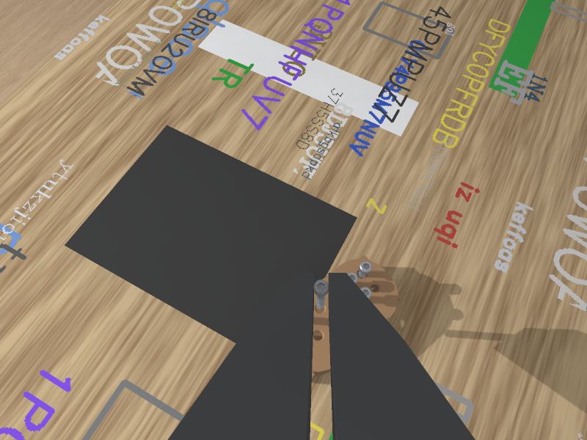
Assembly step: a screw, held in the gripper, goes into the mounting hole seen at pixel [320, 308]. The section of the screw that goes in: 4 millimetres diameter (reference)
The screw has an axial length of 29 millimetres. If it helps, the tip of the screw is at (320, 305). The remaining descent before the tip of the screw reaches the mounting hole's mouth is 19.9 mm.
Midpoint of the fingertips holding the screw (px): (321, 287)
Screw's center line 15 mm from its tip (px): (320, 296)
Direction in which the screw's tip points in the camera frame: [0.04, 0.43, 0.90]
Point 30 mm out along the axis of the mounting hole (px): (326, 290)
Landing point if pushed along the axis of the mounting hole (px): (316, 315)
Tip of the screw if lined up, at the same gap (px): (324, 297)
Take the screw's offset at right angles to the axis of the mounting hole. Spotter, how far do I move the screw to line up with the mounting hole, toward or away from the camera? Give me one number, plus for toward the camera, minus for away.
-4.4 mm
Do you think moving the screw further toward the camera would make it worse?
Yes
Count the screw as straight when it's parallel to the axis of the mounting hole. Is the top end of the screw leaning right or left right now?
Left
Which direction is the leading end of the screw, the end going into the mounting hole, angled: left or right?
right
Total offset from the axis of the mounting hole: 4.4 mm
